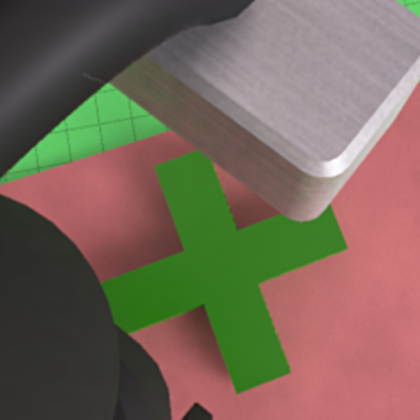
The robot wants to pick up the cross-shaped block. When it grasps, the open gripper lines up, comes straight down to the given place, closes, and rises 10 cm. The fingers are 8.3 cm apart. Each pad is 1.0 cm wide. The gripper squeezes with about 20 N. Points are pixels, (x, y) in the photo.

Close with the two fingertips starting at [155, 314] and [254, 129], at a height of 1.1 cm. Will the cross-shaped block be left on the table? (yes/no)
yes
